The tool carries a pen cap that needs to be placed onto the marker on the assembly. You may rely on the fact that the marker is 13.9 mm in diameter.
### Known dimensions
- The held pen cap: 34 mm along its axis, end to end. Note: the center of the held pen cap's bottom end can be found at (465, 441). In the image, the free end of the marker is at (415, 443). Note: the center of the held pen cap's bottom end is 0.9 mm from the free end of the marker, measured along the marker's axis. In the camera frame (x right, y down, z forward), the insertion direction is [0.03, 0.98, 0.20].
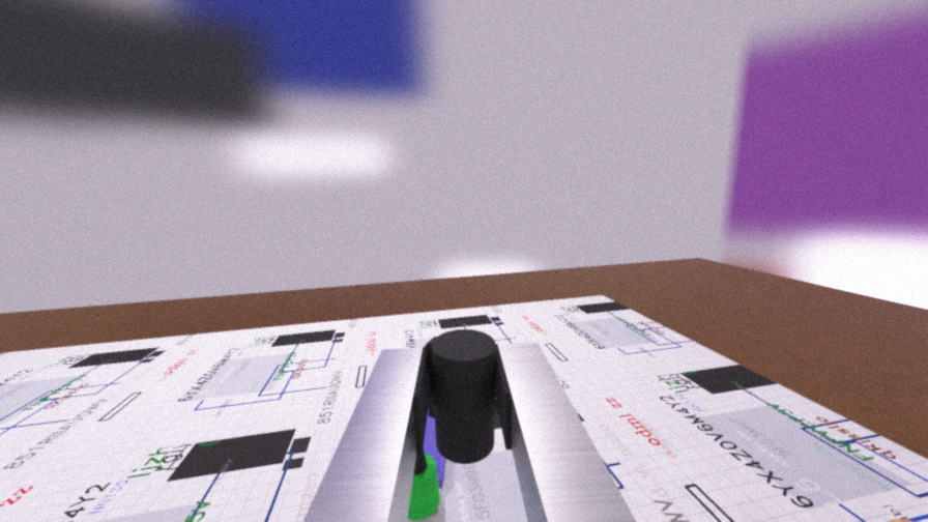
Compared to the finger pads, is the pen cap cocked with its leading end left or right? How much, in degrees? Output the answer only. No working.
1° left

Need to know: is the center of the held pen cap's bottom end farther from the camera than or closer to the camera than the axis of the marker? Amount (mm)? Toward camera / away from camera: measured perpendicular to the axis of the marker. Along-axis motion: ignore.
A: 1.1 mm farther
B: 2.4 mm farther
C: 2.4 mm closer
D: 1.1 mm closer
C

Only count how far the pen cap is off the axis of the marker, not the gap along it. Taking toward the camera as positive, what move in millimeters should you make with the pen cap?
-2.4 mm

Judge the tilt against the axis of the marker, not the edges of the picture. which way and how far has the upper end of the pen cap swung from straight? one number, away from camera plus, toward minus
-5°

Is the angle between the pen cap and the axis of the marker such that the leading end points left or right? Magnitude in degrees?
1° left

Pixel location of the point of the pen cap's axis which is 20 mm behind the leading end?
(464, 386)

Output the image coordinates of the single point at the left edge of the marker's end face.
(408, 443)

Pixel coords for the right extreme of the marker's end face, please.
(421, 442)

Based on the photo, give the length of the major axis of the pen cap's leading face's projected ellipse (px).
58

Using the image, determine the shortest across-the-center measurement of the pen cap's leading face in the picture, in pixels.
44

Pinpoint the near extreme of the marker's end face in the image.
(414, 447)

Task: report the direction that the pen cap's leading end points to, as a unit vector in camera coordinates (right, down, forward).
[0.01, 0.96, 0.28]

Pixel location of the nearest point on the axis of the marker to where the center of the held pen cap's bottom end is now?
(414, 440)

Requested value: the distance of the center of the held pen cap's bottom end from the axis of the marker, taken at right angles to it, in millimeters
16.1
